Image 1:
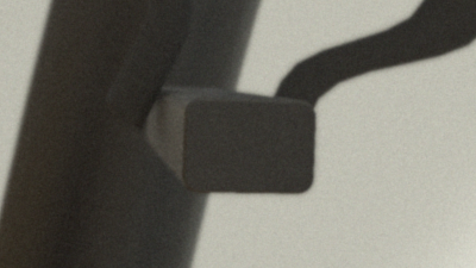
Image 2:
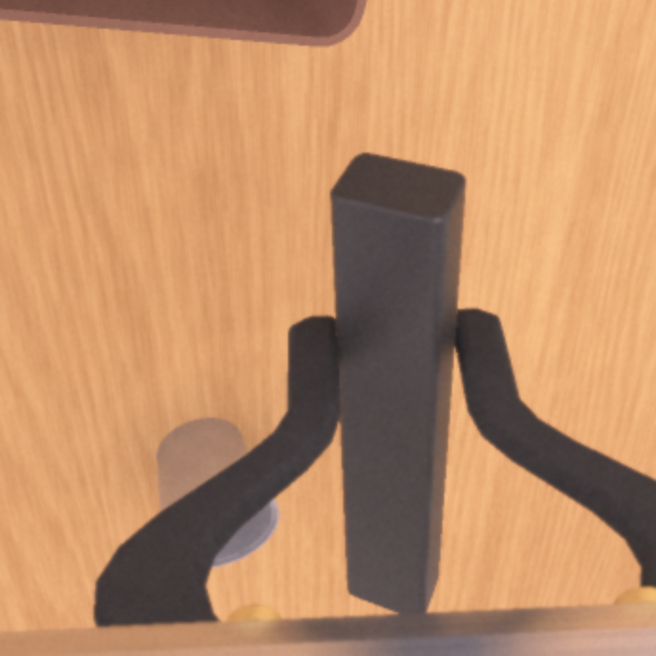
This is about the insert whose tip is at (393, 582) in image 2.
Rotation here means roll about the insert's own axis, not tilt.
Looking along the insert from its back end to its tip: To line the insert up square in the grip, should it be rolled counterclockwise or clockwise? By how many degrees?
Counterclockwise, 24 deg
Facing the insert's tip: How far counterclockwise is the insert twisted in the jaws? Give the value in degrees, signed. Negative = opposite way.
+24
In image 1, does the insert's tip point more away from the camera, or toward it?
Toward
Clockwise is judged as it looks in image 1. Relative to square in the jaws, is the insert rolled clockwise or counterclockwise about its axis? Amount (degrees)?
Counterclockwise, 24 deg
